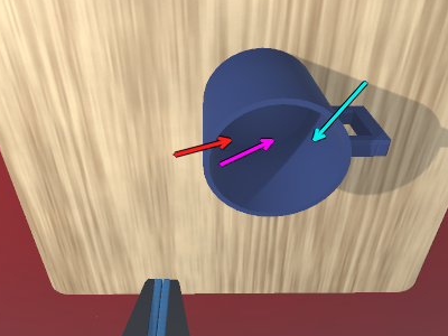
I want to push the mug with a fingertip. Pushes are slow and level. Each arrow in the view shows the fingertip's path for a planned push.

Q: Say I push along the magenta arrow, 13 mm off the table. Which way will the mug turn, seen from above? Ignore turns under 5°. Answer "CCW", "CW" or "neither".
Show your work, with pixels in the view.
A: The push goes from (221, 164) to (271, 140).
In the view, it goes mostly right.
The center of mass is at (273, 122). Projected to the push's height, it's at (268, 109).
The push's line passes below the center of mass.
Pushing right, below the center of mass, turns it counterclockwise.
Answer: CCW
